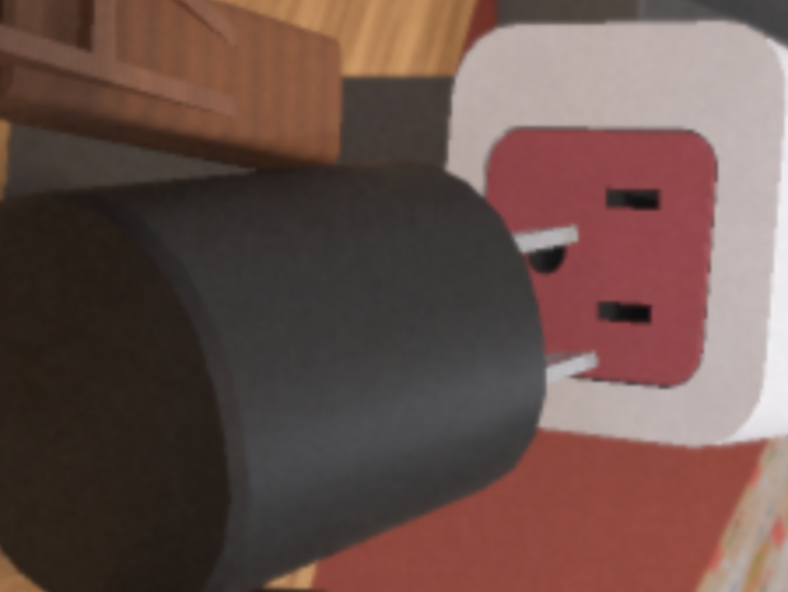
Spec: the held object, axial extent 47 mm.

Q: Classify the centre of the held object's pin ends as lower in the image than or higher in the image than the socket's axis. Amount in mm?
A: 6 mm lower
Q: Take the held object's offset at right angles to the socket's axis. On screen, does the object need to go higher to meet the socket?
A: Yes
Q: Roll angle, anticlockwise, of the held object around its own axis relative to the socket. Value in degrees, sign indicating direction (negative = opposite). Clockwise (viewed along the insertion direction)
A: 7
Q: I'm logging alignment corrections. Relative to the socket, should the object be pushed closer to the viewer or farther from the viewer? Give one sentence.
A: It should be pushed farther from the viewer.
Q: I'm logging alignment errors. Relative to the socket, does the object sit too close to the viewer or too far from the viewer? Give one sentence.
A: It sits too close to the viewer.
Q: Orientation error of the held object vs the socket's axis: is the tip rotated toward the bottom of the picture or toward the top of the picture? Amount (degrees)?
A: 13° up
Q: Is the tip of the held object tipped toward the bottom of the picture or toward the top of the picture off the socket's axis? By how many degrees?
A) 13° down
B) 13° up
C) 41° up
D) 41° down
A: B
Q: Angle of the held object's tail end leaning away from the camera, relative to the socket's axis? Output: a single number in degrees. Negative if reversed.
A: 4
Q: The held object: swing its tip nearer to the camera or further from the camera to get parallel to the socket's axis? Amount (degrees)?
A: 4° further
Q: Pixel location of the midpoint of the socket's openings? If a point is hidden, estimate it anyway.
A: (589, 253)
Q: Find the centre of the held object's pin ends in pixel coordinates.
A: (525, 299)
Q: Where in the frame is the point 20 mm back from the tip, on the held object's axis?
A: (375, 337)
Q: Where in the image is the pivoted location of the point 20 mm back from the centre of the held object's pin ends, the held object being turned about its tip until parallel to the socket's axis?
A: (386, 289)
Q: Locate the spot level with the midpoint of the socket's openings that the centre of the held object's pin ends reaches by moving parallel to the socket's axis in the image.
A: (596, 305)
